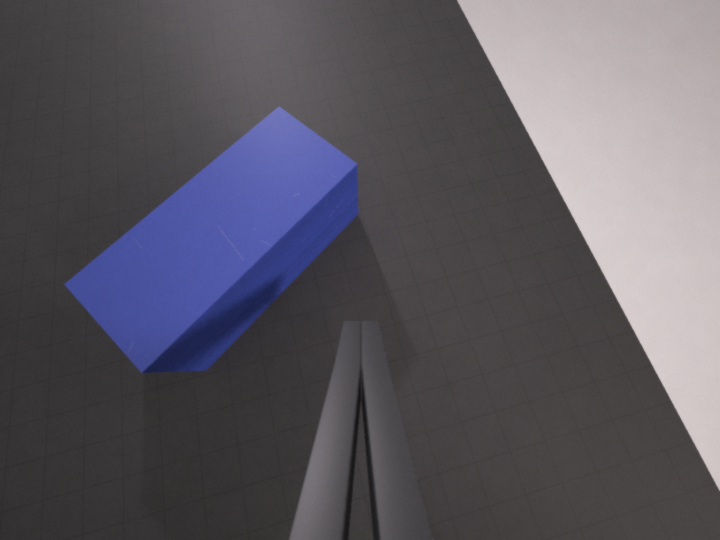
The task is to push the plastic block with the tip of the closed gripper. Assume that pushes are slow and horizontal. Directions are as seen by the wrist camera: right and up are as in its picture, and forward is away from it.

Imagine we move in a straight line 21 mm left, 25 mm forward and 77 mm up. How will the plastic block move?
It slides, and turns counterclockwise by about 20° (seen from above).

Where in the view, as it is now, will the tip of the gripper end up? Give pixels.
[318, 167]

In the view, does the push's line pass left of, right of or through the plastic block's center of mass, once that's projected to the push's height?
Right of it

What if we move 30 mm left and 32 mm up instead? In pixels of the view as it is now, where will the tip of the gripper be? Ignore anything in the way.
[286, 261]

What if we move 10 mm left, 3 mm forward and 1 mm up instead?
[337, 336]
